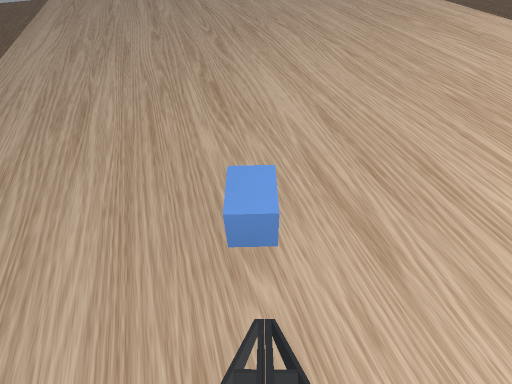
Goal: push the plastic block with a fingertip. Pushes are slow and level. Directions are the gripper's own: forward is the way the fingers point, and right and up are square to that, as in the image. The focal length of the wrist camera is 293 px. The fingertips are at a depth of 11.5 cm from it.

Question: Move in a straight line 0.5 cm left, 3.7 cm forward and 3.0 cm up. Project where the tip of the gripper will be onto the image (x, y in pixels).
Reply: (254, 230)

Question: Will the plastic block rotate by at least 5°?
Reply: No.
